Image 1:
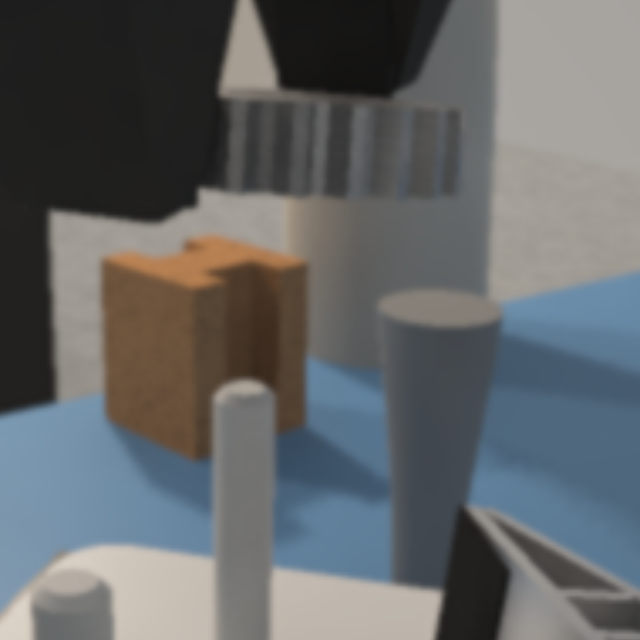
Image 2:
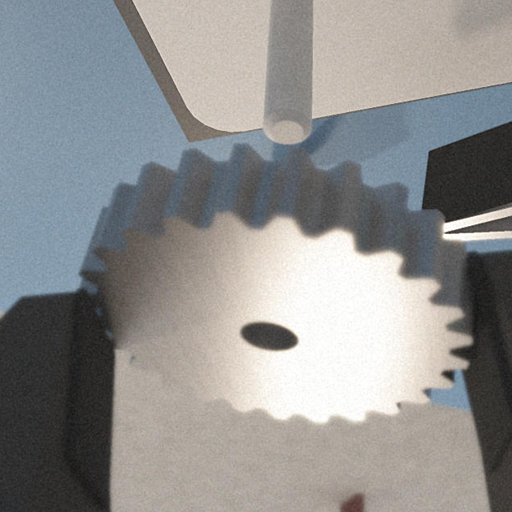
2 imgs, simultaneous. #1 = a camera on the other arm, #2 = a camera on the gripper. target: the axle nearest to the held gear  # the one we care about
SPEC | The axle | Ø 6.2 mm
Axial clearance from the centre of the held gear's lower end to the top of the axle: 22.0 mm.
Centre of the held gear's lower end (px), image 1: (251, 174)
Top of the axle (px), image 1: (244, 387)
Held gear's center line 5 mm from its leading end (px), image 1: (254, 122)
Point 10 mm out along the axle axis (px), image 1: (245, 292)
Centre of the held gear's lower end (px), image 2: (281, 275)
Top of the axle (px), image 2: (287, 132)
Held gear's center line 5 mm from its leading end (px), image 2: (274, 313)
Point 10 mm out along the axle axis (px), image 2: (285, 194)
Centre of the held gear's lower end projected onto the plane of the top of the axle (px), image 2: (286, 128)
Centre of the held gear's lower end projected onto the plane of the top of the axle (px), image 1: (251, 389)
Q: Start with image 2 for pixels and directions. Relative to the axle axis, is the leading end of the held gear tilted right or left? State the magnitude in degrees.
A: 7 degrees right
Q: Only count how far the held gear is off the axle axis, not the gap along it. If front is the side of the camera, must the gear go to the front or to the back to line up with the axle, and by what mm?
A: To the back, 0.7 mm.
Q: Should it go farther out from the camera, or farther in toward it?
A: Farther out from the camera, 0.7 mm.
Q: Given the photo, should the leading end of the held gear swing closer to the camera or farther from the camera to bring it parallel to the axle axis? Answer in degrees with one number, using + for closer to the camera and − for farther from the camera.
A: -1
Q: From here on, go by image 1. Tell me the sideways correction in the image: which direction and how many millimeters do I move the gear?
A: Left, 0.6 mm
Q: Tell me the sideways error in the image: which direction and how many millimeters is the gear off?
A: Right, 0.6 mm
